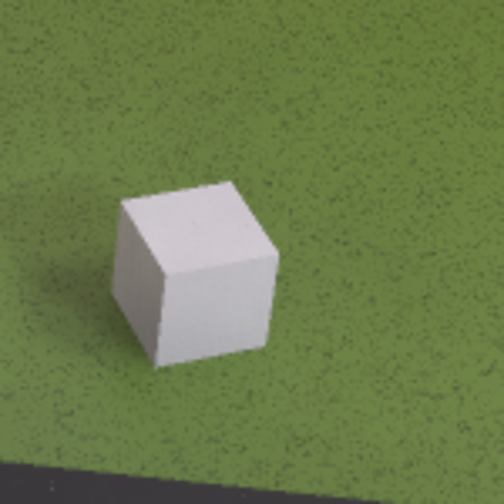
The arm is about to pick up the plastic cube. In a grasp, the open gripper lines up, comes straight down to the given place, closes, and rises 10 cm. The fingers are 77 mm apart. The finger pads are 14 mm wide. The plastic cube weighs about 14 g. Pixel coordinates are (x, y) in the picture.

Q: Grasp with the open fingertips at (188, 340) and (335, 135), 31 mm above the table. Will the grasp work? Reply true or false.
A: false
